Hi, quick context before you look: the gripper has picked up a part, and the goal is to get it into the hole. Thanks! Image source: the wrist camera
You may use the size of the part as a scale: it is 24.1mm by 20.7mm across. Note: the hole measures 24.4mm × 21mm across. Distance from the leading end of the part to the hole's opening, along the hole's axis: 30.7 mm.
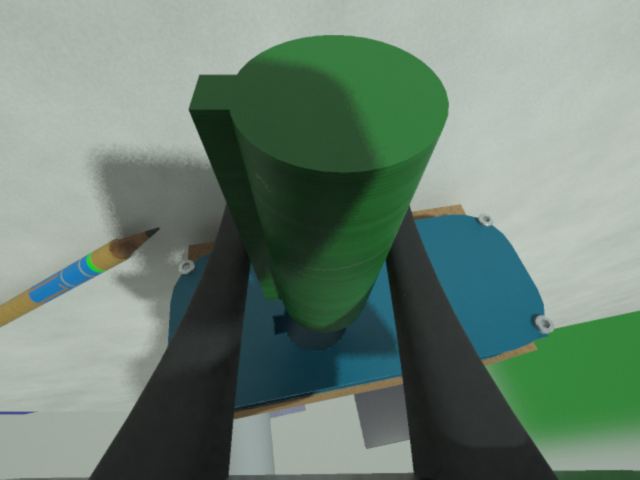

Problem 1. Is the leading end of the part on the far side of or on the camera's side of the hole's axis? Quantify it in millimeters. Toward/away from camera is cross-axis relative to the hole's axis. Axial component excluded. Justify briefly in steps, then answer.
Tip at (324, 289), hole at (315, 317)
Gap along the axis ≈ 30.7 mm
Pushed straight in, it lands at (321, 323)
Its miss has a component of 5.5 px towards the camera
Scale that way ≈ 3.0 px/mm
Offset = 5.5 / 3.0 = 1.8 mm
=> 1.8 mm to the camera's side
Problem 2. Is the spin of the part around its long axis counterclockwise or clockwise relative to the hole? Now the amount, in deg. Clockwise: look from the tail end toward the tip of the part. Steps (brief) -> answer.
Across its tip, its midline runs from (274, 289) to (373, 288)
Matched to the hole, that would run from (274, 297) to (372, 280)
So it's rolled about 10° clockwise
=> 10° clockwise
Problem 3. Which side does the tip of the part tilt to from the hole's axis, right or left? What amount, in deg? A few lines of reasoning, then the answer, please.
Tip at (324, 289)
50 mm back along its center line: (337, 100)
If it were straight, that would be at (337, 100)
The difference has a component of 0.0 px right
At about 10.21 px/mm, that's 0.0 / 10.21 = 0.0 mm
Its tail end leans asin(0.0 / 50) = 0° that way
=> 0°
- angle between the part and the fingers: 85°
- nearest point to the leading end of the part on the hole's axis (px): (315, 281)
